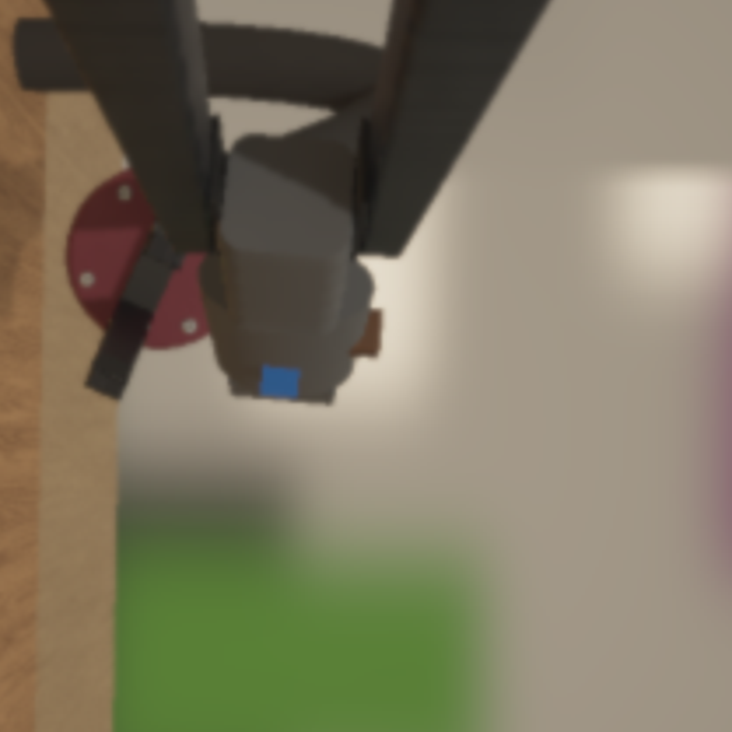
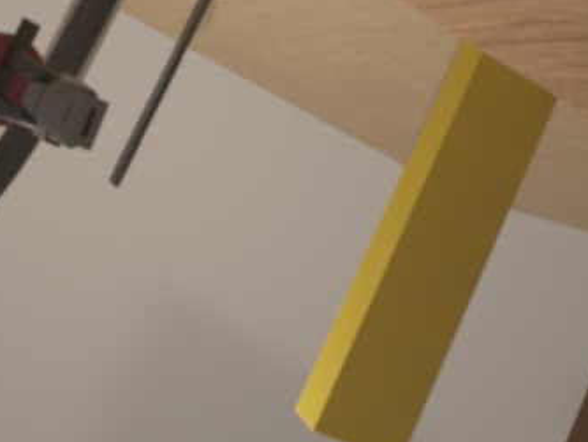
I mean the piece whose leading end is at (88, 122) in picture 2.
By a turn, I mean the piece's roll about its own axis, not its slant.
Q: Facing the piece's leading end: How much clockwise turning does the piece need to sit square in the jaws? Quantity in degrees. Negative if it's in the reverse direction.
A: 4.3
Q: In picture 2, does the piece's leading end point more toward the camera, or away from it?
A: toward
